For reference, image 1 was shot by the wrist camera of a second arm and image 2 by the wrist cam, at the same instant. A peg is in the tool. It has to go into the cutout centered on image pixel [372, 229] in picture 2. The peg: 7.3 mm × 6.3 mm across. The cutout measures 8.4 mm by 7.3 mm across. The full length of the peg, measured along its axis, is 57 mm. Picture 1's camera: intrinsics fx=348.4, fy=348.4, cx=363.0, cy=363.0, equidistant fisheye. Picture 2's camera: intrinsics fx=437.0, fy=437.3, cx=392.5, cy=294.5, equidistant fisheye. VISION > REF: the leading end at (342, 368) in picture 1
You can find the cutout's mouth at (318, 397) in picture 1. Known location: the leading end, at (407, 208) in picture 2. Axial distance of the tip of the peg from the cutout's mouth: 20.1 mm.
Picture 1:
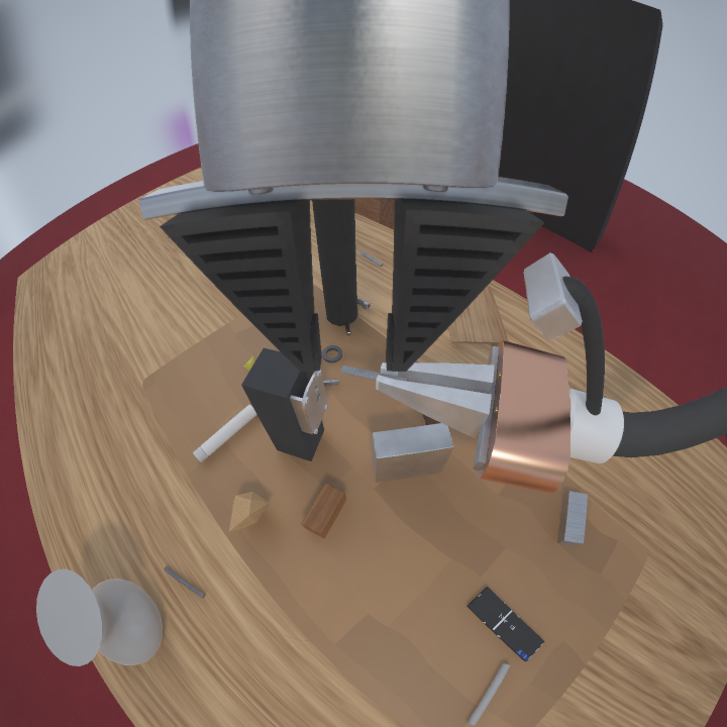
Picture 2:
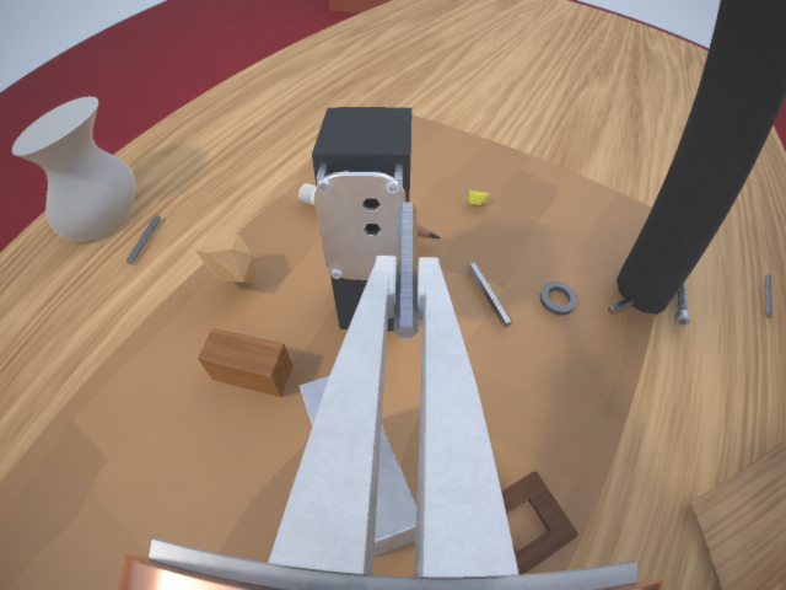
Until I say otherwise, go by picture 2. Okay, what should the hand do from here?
Shift the peg 13.8 mm to the left and 31.9 mm away from the viewer. Then push it straight in.
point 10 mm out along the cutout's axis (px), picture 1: (328, 400)
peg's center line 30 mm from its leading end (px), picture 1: (375, 376)
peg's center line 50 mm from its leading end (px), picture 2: (406, 314)
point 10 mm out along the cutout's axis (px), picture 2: (370, 245)
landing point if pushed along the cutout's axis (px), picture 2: (408, 176)
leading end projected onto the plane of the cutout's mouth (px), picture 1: (320, 363)
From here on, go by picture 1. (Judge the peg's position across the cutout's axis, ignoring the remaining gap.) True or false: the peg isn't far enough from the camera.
True
